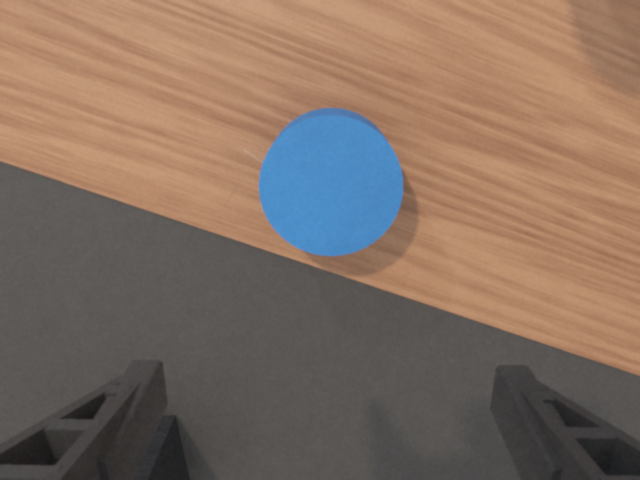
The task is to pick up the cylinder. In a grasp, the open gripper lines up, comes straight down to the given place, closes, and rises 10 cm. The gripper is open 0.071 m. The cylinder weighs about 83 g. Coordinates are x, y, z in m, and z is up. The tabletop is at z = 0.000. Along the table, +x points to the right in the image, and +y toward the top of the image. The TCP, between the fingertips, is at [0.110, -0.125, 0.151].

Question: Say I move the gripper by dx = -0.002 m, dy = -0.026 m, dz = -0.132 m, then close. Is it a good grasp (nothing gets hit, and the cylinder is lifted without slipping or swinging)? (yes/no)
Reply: no

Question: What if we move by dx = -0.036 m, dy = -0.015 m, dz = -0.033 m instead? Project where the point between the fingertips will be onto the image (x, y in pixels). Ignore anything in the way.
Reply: [203, 355]

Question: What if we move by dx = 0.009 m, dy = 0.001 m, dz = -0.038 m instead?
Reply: [361, 301]

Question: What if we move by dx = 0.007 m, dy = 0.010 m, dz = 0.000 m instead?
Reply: [363, 344]

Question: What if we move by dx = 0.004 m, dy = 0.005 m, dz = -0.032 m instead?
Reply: [343, 298]

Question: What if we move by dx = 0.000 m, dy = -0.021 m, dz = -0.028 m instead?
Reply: [328, 384]

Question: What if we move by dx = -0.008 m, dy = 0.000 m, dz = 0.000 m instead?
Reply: [292, 384]
